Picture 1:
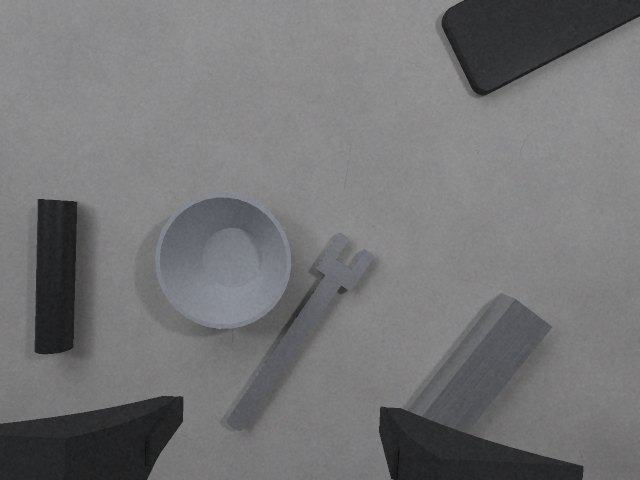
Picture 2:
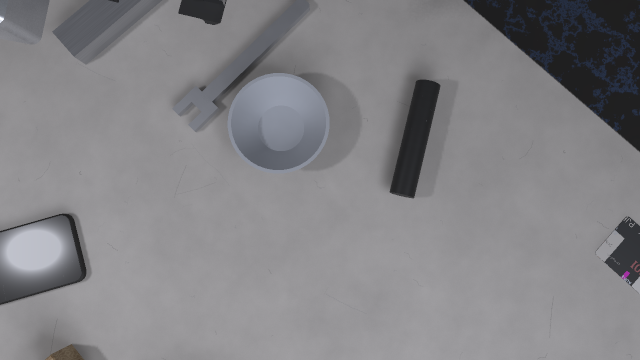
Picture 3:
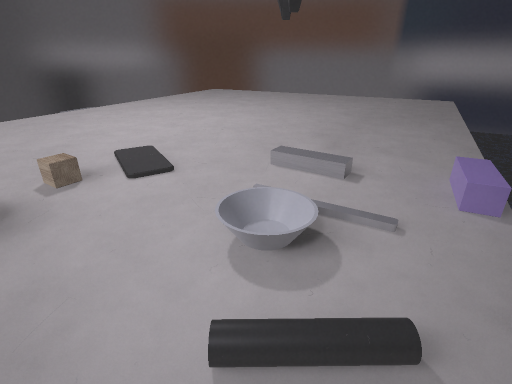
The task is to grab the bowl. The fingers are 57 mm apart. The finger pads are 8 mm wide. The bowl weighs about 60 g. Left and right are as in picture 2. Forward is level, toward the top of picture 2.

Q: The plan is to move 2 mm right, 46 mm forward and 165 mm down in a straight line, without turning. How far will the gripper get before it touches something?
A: All the way
